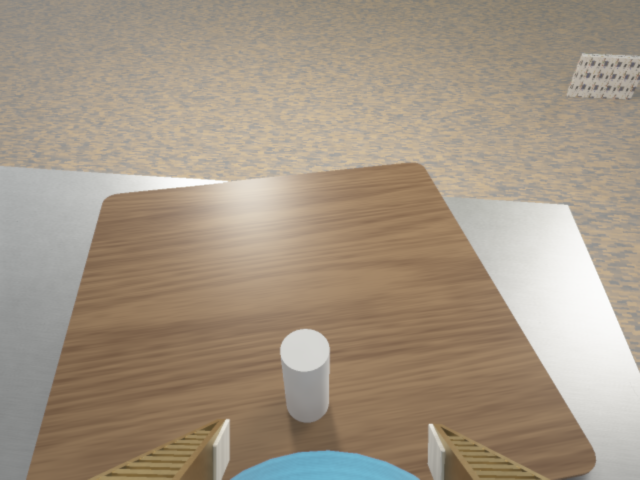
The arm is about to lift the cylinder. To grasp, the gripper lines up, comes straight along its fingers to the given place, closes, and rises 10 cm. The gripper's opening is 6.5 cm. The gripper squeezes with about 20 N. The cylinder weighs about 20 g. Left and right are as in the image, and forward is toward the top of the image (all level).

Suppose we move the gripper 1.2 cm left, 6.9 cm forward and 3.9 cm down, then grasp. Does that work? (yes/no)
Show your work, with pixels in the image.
Open fingertips: (236, 333) and (366, 336)
Their height above the table: 4.9 cm
Way in: clear.
The fingers overlap it by 1.2 cm from their tips.
Width at the pads: 2.3 cm
Once gripped, the pads press on it head-on.
Weight: about 20 g
Center of mass: (306, 377)
The pads can hold that.
Answer: yes

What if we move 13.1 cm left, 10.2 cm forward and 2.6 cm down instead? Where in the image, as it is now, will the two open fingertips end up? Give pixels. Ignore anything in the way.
(18, 269) and (139, 270)

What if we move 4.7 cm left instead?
(87, 439) and (283, 444)

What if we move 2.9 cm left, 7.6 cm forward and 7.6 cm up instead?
(143, 116) and (336, 117)

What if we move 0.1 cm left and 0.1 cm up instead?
(226, 438) and (425, 442)
